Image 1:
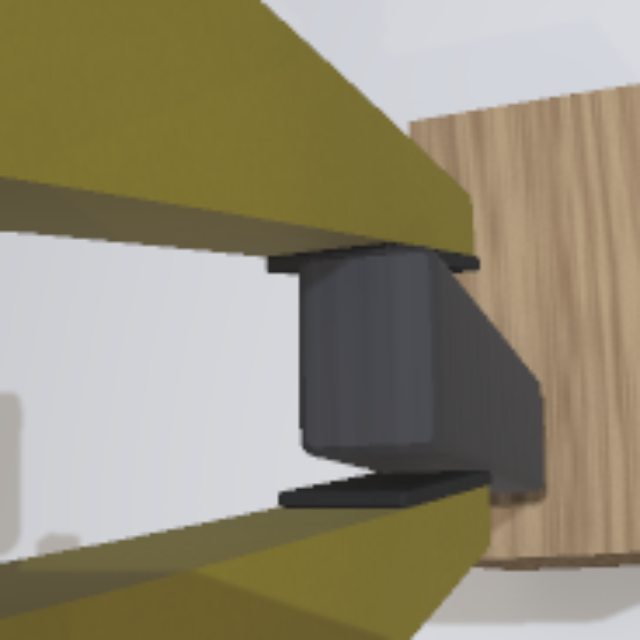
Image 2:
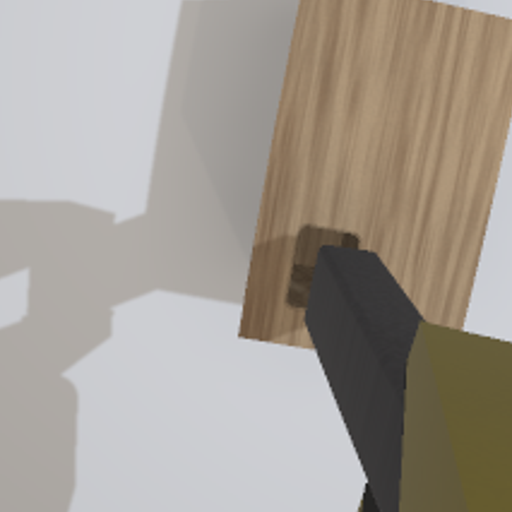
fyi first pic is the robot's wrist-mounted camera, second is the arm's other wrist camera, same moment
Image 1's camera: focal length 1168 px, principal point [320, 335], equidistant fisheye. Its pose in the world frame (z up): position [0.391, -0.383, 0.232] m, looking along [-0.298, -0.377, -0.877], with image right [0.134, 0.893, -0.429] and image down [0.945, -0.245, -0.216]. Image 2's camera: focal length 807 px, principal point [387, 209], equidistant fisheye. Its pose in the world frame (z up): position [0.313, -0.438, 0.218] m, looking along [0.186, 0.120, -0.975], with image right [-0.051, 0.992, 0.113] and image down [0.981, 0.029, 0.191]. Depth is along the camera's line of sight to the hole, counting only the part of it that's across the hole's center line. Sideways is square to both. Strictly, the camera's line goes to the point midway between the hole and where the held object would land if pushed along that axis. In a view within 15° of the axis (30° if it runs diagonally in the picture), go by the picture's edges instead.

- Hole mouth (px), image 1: [504, 448]
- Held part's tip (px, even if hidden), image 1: [503, 436]
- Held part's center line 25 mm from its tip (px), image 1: [477, 419]
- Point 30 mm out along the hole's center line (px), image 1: [441, 420]
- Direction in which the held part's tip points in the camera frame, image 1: [0.29, 0.17, 0.94]
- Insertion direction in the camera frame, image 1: [0.43, 0.22, 0.88]
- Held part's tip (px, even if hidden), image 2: [340, 287]
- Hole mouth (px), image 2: [322, 271]
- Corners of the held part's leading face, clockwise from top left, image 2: [321, 246], [374, 253], [357, 326], [306, 320]
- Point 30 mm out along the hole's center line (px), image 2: [329, 317]
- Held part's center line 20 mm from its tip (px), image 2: [362, 329]
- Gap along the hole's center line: 10.8 mm
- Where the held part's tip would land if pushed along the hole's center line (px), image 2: [337, 272]
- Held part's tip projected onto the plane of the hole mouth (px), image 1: [522, 445]

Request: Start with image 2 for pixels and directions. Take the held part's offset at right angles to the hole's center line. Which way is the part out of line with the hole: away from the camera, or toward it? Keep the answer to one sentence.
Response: It is out of line away from the camera.

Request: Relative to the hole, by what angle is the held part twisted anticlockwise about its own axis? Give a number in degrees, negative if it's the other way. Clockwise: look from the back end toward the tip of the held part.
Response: 0

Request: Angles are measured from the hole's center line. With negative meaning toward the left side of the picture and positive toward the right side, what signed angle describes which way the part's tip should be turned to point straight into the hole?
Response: +7°

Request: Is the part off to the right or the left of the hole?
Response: It's off to the right.

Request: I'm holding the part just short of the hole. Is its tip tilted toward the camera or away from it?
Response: Toward the camera.

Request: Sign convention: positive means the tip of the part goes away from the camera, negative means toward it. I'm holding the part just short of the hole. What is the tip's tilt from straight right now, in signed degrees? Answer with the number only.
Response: -6
